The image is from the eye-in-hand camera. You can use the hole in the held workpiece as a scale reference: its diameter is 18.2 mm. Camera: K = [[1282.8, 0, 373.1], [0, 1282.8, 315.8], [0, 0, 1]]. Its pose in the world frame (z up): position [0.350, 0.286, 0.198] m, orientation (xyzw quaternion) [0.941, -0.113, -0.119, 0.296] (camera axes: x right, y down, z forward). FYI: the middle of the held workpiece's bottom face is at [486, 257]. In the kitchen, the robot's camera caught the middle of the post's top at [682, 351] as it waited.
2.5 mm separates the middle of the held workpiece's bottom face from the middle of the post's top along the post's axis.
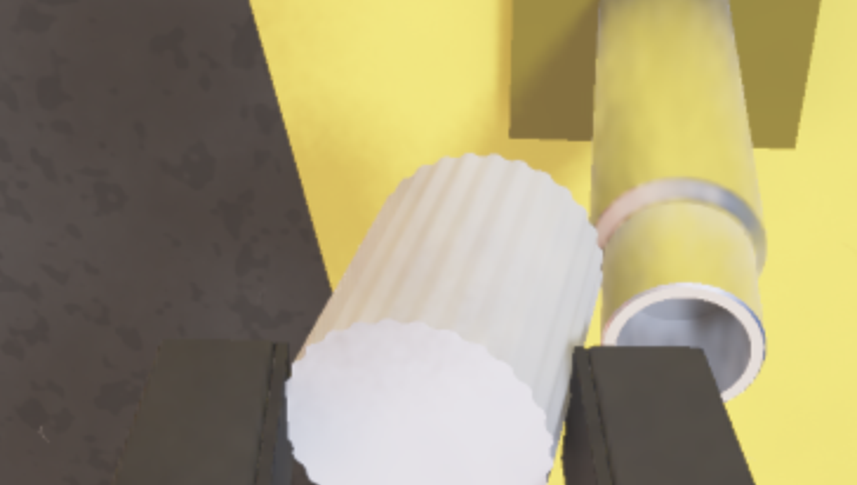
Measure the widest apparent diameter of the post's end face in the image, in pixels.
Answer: 167 px

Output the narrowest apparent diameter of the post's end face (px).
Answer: 129 px

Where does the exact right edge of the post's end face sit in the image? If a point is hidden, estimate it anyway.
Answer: [766, 355]

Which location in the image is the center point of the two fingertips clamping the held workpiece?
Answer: [429, 400]

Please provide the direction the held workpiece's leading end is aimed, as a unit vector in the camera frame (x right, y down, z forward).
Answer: [0.28, -0.55, 0.79]

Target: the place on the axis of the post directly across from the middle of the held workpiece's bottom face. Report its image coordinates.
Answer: [683, 367]

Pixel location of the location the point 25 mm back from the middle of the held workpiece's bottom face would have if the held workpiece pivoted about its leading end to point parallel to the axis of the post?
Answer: [459, 430]

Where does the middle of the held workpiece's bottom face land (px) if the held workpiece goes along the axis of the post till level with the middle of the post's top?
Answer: [489, 242]

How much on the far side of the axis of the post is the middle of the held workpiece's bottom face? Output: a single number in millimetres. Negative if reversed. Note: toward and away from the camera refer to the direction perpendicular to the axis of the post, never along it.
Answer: -12.1

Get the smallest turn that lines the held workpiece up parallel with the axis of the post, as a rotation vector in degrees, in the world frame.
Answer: [3, 7, 0]

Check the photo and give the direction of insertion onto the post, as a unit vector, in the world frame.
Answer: [0.00, 0.00, -1.00]

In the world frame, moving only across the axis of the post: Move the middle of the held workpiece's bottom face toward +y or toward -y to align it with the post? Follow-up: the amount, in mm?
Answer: -y, 16.1 mm

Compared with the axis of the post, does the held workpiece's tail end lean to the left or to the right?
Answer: Left

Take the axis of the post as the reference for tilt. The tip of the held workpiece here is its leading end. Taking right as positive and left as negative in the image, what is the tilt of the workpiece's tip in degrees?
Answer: 7°

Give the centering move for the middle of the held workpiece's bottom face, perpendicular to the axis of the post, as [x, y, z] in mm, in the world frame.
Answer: [15.8, -16.1, 0.0]

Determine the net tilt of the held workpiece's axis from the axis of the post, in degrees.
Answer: 7°
